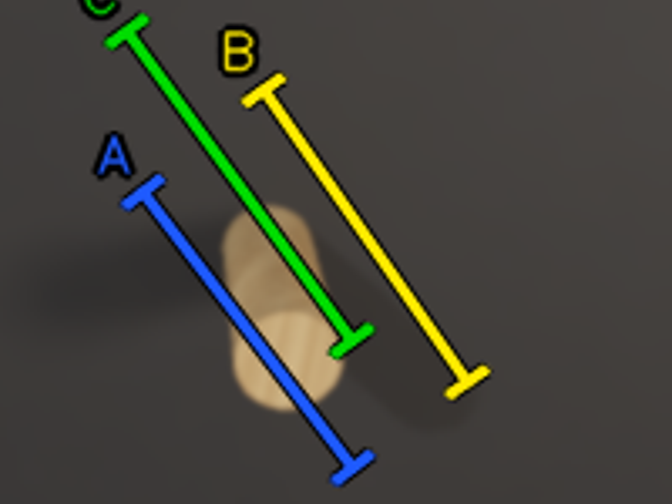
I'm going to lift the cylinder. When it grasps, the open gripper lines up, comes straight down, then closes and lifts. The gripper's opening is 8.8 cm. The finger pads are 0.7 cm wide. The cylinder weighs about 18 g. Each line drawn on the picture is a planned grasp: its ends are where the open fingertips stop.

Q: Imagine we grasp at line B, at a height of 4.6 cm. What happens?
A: The fingers miss it, and close on air.
